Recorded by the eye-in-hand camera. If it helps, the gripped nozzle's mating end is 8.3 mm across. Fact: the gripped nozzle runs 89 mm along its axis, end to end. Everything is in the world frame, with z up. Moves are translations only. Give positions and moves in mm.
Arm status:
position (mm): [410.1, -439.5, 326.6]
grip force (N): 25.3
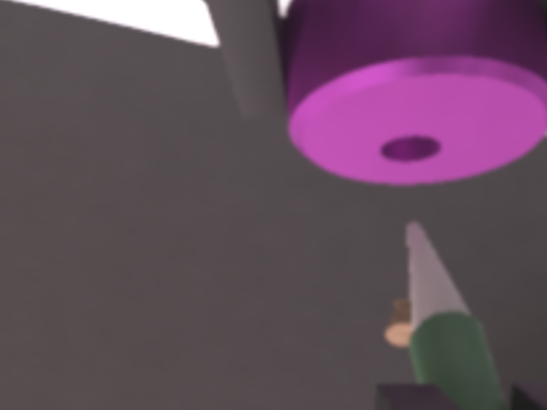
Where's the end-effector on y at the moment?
-439.5
